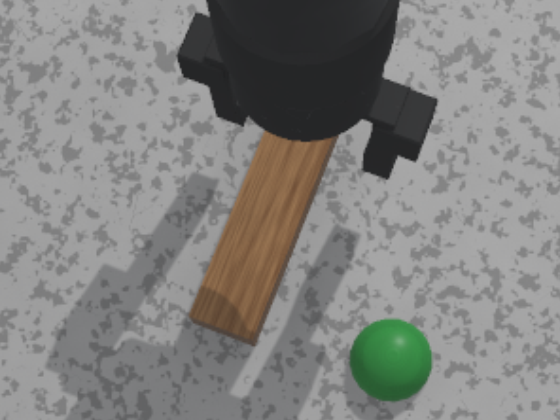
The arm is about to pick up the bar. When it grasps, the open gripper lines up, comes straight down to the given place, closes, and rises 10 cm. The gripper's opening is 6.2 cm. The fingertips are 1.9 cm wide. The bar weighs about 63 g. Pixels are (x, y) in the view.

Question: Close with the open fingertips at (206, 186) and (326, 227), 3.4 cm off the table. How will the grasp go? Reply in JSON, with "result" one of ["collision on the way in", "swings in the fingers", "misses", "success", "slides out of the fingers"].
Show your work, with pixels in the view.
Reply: Way in: clear.
Between the pads: nothing. They close 1.0 cm short of it.
Answer: {"result": "misses"}
